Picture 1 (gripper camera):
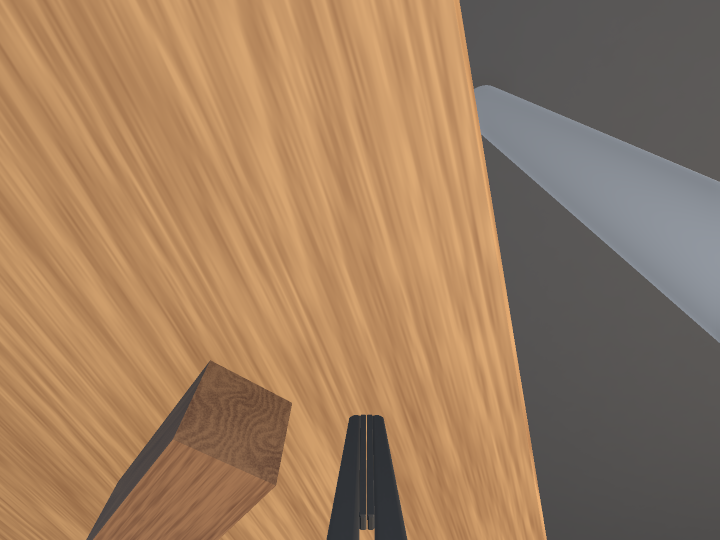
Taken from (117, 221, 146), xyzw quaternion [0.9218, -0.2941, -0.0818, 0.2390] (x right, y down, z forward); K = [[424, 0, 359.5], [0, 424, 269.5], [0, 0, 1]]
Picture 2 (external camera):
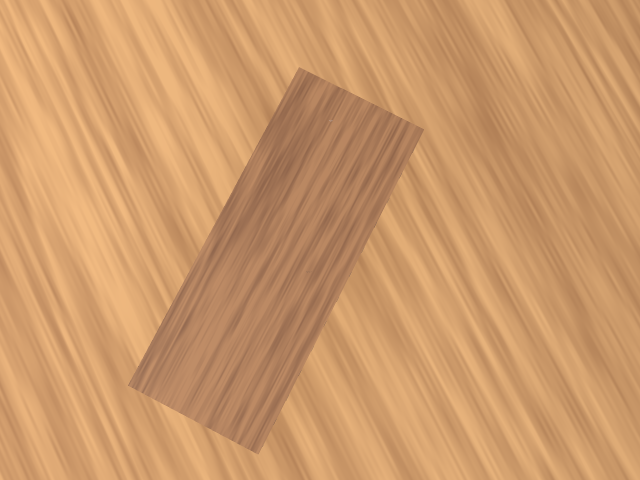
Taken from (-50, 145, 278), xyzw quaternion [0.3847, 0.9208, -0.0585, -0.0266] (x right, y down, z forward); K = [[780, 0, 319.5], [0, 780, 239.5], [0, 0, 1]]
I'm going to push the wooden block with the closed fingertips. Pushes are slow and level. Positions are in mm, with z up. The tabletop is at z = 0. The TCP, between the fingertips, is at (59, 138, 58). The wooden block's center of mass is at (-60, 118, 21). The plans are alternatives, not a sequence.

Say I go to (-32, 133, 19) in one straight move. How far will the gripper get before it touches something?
About 67 mm

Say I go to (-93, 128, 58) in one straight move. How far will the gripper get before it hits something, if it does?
All the way

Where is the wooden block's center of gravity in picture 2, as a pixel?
(282, 261)
